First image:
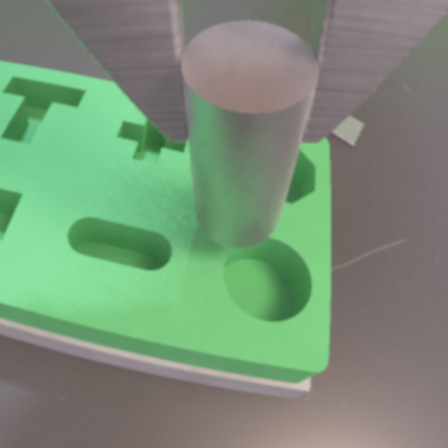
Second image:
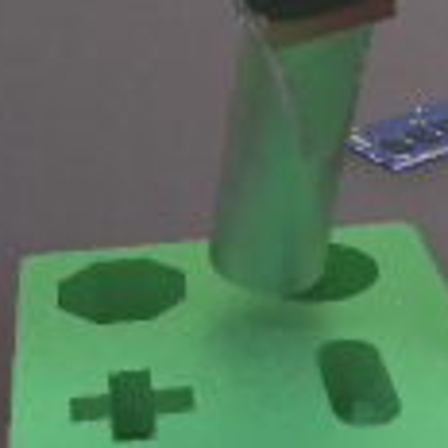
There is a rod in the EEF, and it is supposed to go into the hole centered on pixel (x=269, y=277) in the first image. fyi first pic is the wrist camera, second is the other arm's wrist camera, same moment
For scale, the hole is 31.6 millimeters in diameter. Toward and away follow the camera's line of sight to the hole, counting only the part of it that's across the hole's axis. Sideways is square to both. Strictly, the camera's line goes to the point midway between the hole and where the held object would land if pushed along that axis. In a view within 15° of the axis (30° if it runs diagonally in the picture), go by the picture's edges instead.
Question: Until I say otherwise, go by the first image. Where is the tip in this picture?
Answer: (238, 208)
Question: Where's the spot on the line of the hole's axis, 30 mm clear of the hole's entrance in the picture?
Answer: (302, 233)
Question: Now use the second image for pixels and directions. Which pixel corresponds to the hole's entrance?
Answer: (316, 271)
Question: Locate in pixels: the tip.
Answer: (266, 257)
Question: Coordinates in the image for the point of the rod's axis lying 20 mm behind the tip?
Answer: (278, 188)
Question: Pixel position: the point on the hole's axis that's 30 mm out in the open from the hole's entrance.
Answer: (314, 163)
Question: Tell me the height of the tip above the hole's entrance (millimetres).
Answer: 14
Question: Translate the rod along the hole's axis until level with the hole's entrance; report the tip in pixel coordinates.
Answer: (268, 309)
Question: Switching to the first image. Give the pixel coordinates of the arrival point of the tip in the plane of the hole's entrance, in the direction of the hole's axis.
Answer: (227, 230)
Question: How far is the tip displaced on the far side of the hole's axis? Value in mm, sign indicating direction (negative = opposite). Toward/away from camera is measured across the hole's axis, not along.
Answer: 8
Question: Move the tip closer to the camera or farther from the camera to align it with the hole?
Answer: closer
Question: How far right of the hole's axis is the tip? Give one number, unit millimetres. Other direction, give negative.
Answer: -20
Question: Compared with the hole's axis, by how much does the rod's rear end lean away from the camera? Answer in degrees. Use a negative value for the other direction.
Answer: -12
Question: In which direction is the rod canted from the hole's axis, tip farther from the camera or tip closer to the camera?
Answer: farther
